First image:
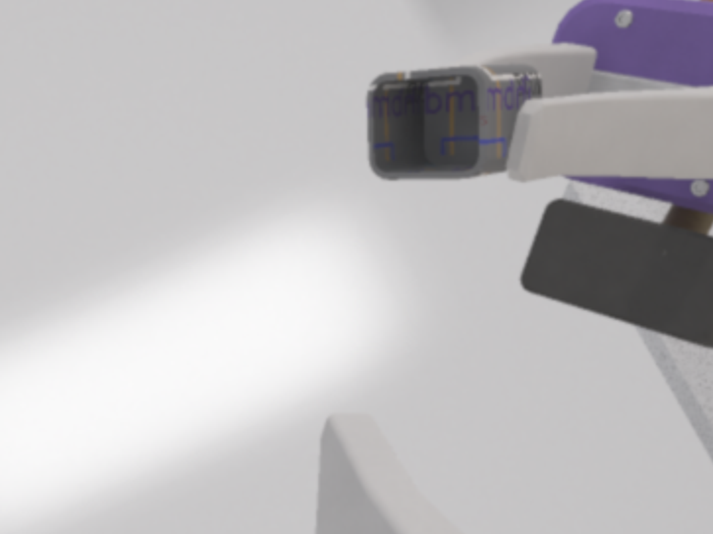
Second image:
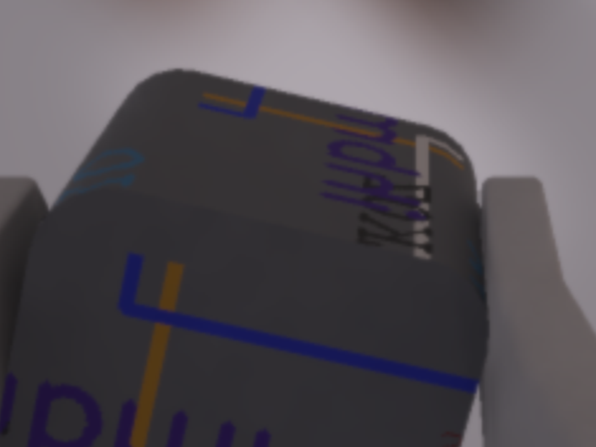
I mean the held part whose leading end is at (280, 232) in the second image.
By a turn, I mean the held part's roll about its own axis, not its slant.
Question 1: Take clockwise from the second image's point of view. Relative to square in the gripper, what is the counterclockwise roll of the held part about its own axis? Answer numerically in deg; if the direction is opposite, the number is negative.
-14
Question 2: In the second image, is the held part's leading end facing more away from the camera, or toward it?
away
